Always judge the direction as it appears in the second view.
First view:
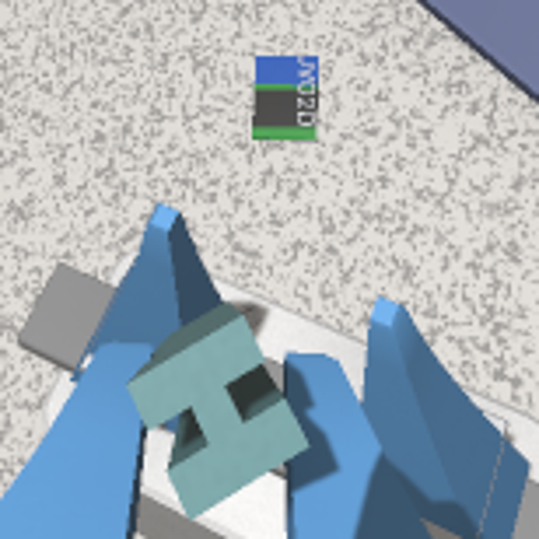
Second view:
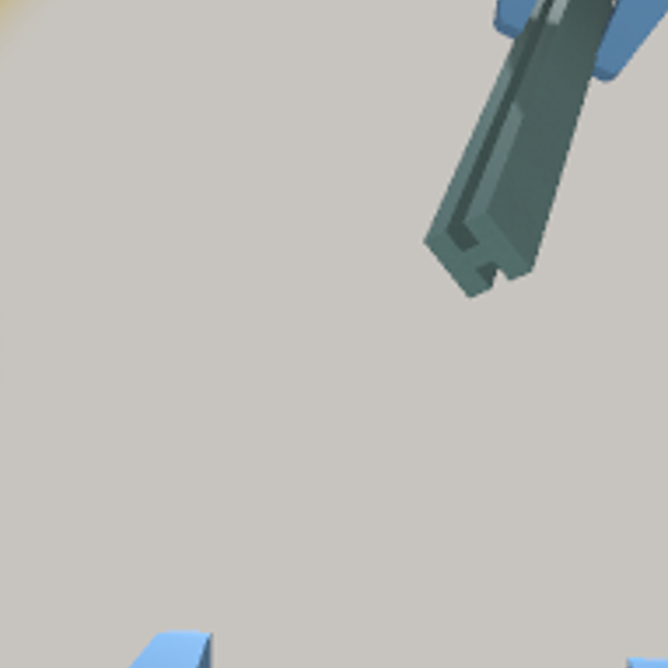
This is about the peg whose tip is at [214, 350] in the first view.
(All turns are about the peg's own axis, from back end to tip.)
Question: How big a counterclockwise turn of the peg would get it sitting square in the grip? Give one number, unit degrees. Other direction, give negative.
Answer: 31
